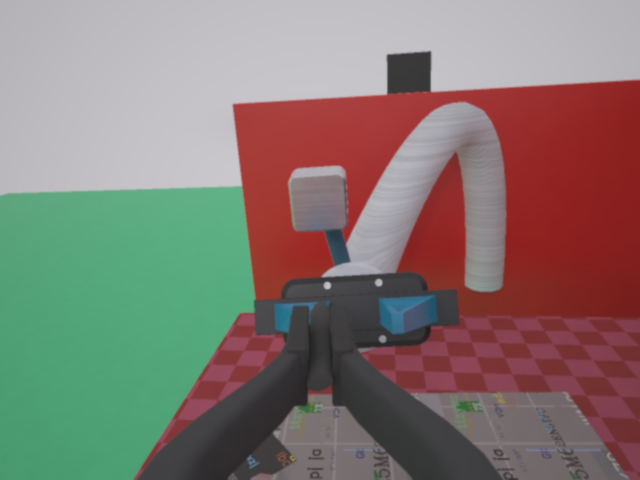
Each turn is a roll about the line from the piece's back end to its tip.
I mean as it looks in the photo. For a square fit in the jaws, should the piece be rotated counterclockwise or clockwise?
clockwise
